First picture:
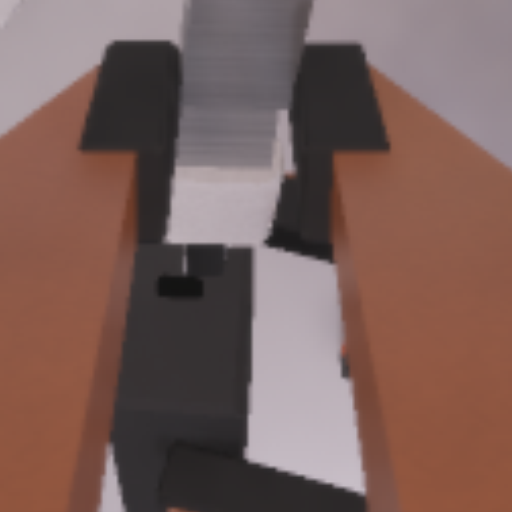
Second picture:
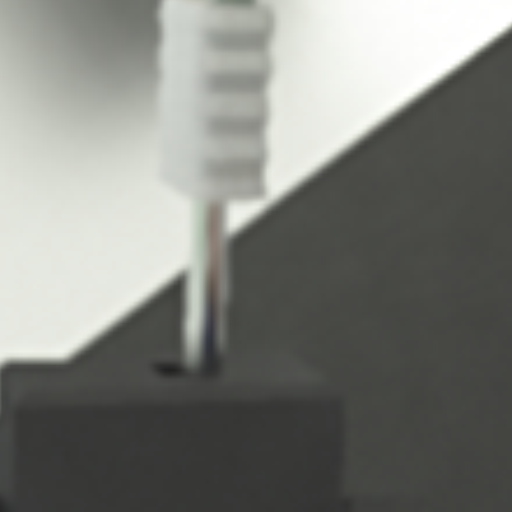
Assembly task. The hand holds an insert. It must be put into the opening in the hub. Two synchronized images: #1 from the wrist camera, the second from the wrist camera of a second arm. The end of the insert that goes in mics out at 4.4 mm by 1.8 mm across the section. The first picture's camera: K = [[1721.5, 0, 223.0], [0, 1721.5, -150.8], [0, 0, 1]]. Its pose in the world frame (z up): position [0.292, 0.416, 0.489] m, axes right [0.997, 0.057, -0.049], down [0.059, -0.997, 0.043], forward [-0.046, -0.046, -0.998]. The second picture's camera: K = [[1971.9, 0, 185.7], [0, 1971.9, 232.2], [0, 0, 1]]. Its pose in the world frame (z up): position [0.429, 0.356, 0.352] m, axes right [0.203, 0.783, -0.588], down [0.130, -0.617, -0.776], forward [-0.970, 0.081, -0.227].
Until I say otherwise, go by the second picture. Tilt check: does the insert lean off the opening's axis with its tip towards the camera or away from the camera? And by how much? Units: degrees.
4° away
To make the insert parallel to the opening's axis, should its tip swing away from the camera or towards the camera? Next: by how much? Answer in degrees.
4° towards
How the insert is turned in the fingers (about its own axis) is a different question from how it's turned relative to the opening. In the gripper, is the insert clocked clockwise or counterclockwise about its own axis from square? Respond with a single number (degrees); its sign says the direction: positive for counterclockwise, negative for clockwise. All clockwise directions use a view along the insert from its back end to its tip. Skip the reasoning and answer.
0
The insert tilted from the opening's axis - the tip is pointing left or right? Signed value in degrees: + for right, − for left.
-1
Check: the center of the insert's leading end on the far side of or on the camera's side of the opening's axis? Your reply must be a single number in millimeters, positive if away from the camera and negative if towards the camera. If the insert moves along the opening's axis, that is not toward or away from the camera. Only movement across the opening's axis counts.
-1.8
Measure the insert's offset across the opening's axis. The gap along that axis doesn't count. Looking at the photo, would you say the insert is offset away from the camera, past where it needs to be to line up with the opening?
No
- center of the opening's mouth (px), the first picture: [180, 287]
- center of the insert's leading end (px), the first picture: [203, 267]
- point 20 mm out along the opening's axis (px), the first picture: [175, 210]
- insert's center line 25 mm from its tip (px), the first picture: [219, 167]
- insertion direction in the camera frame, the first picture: [0.00, 0.58, 0.82]
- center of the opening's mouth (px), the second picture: [169, 369]
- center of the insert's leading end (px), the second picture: [203, 370]
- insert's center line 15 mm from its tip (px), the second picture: [210, 176]
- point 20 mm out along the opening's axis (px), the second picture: [173, 110]
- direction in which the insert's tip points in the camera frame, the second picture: [-0.03, 0.98, 0.20]
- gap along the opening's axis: 0.3 mm
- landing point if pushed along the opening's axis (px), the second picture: [203, 374]
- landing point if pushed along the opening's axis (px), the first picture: [203, 269]
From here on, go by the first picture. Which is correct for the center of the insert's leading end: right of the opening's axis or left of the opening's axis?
right
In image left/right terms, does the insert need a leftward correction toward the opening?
Yes
